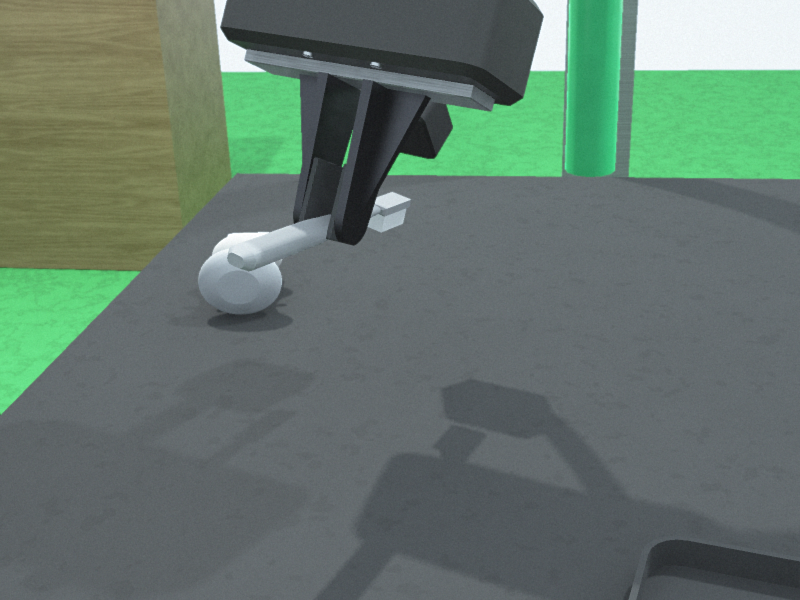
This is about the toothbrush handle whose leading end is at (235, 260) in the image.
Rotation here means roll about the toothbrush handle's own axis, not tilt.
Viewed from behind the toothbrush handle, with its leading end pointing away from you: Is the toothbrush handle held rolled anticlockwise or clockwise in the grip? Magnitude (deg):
9.0° anticlockwise
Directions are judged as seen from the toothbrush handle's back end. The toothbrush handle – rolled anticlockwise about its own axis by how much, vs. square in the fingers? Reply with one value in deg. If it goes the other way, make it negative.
9.0
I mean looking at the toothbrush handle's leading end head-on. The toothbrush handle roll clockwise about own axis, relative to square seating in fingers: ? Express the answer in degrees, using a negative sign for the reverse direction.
9.0
